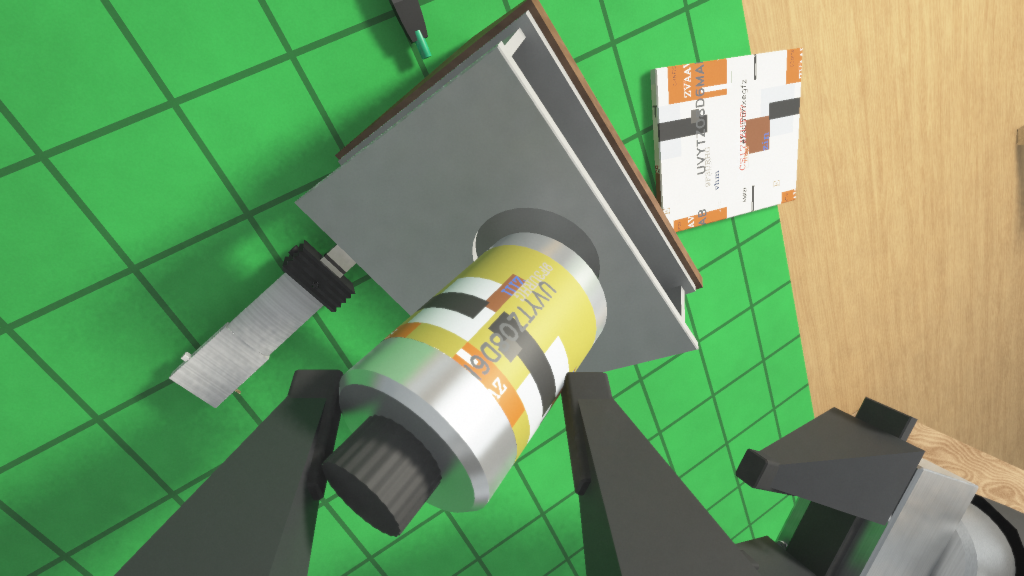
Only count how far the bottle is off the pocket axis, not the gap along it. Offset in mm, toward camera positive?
4.7 mm
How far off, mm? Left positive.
-5.6 mm
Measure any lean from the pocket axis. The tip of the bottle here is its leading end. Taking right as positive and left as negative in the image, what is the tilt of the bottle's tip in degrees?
18°
